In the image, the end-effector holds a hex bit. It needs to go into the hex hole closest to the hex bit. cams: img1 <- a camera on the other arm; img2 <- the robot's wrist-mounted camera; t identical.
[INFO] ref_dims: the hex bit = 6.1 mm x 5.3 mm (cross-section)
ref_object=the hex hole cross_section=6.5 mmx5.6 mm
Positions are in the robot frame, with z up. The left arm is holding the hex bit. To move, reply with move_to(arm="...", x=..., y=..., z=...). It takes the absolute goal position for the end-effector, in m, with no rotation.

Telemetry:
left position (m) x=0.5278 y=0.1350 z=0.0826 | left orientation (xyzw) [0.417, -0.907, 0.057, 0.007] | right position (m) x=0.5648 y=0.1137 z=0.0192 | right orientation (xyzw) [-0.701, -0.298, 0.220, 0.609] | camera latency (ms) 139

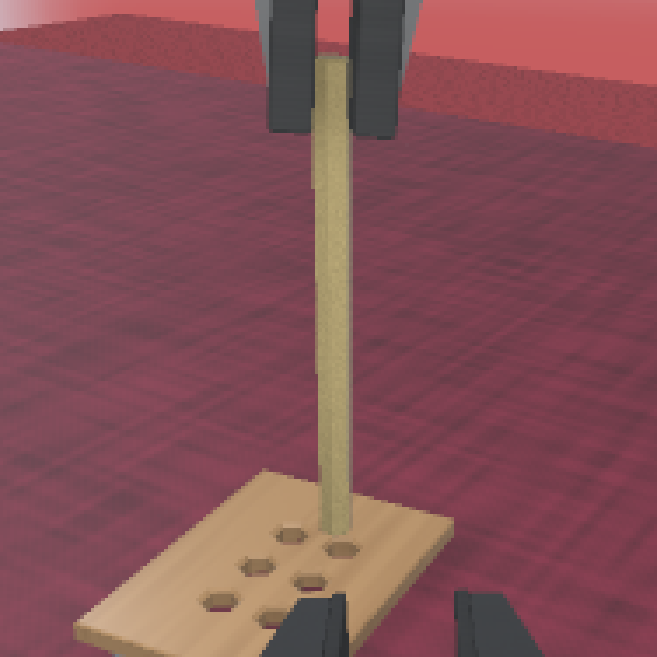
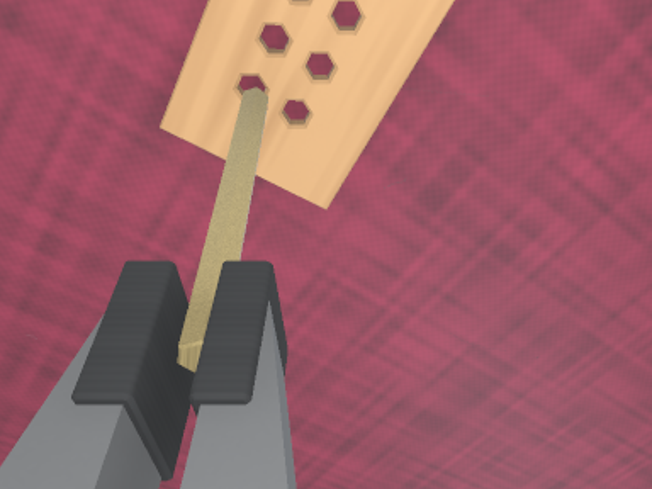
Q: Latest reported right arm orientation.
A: [-0.701, -0.298, 0.220, 0.609]
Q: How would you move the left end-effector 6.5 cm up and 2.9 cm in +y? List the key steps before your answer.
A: Now at x=0.5278 y=0.1350 z=0.0826
Move by x=0.0000 y=0.0290 z=0.0650
x: 0.5278 + 0.0000 = 0.5278
y: 0.1350 + 0.0290 = 0.1640
z: 0.0826 + 0.0650 = 0.1476
=> move_to(arm="left", x=0.5278, y=0.1640, z=0.1476)
